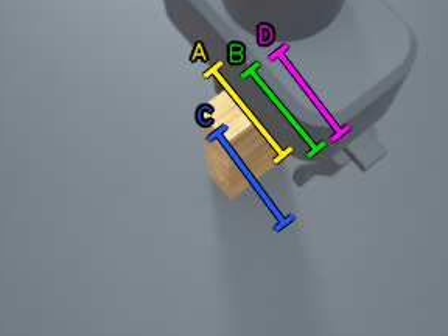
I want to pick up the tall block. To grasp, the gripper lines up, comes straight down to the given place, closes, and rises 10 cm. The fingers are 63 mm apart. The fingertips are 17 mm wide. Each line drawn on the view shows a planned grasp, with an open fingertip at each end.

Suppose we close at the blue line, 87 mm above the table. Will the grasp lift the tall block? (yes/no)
no
